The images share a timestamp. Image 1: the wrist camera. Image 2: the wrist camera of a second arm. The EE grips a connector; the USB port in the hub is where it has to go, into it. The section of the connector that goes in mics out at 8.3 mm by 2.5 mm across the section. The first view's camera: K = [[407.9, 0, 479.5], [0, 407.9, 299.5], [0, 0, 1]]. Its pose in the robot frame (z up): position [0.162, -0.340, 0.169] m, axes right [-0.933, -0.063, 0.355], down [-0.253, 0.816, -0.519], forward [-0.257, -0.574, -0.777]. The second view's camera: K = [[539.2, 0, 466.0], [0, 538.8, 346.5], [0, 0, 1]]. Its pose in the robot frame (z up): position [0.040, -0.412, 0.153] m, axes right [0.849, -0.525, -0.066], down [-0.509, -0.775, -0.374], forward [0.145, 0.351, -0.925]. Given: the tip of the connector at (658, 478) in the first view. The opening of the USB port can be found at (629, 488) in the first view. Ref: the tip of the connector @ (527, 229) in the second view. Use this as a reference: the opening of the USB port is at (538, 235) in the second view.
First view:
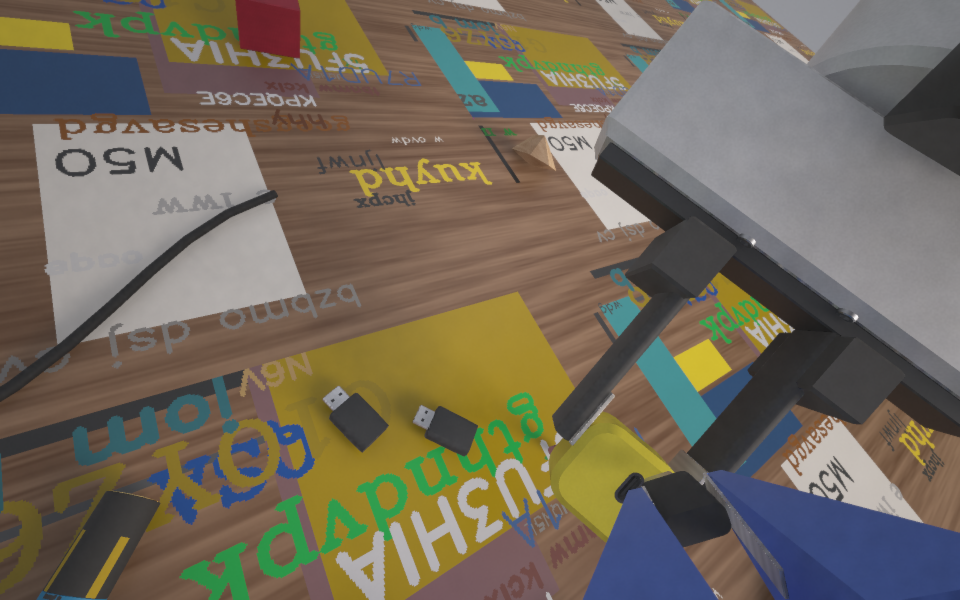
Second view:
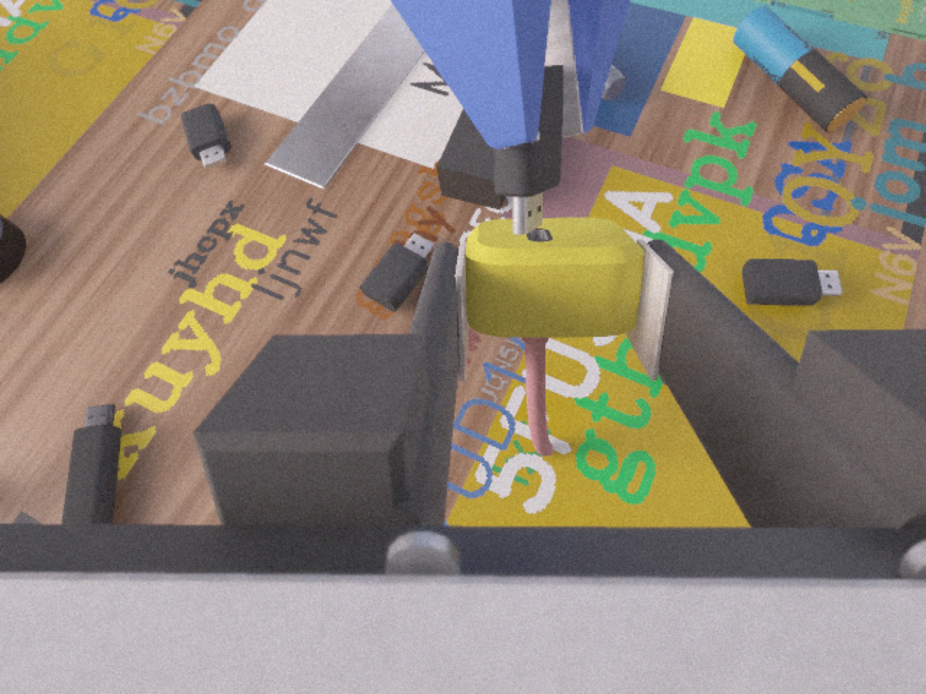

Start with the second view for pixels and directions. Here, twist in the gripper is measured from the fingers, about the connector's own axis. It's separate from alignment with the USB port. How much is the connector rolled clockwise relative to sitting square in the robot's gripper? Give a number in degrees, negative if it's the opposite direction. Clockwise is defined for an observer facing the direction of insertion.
-4
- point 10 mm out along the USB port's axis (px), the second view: (540, 181)
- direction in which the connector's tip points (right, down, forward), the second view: [0.04, 0.89, 0.46]
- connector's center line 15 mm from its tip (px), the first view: (679, 502)
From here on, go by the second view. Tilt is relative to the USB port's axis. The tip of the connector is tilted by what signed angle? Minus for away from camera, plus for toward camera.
-2°
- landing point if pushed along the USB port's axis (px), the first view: (655, 474)
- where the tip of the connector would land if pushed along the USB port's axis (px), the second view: (527, 245)
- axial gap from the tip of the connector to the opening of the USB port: 3 mm
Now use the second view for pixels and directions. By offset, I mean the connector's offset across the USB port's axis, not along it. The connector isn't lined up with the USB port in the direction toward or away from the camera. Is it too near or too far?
Too near
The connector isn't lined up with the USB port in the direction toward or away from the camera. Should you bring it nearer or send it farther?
Farther
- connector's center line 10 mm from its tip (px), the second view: (528, 170)
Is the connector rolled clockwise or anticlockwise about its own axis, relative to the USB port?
clockwise
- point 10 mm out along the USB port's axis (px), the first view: (638, 504)
